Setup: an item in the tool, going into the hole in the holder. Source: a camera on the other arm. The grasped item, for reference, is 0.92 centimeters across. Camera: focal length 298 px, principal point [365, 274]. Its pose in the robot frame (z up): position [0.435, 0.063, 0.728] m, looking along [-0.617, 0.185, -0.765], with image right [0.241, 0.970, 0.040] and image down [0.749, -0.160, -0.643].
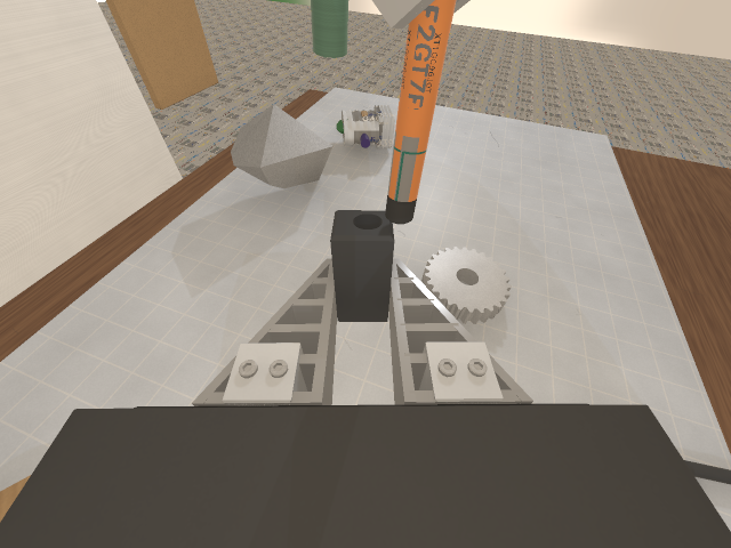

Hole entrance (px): [367, 221]
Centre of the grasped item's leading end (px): [398, 218]
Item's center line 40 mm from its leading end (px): [421, 74]
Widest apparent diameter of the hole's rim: 30 px
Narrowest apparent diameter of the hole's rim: 16 px
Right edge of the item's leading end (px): [409, 219]
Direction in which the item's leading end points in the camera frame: [-0.06, 0.73, 0.68]
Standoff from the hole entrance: 2.0 mm
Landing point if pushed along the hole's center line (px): [398, 223]
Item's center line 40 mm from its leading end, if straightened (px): [411, 73]
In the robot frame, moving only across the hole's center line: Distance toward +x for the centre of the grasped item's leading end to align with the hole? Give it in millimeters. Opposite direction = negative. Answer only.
-3.6
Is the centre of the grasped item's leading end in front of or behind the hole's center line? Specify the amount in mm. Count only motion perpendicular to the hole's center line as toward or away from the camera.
In front, 0.5 mm
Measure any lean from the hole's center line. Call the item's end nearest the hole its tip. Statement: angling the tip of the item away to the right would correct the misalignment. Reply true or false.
true
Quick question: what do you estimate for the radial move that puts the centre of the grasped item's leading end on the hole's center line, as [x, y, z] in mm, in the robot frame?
[-3.6, -9.6, -0.5]
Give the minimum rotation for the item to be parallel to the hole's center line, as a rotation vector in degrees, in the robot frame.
[3, -2, 0]
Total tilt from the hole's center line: 3°
